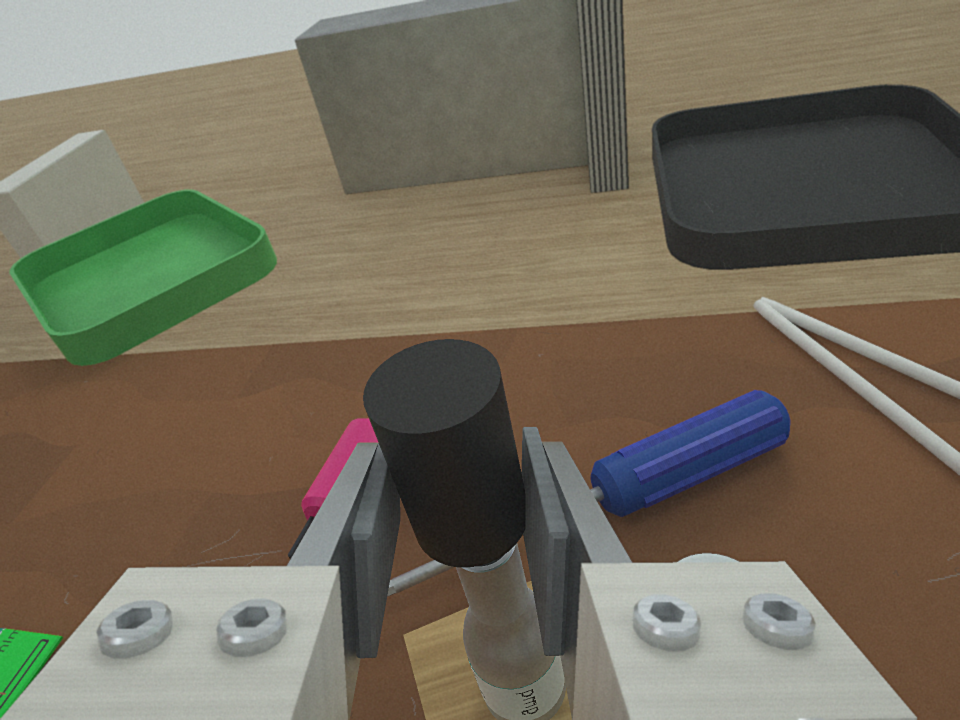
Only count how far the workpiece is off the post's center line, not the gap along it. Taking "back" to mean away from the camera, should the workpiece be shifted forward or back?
back
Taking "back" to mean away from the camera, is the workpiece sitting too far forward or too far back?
too far forward
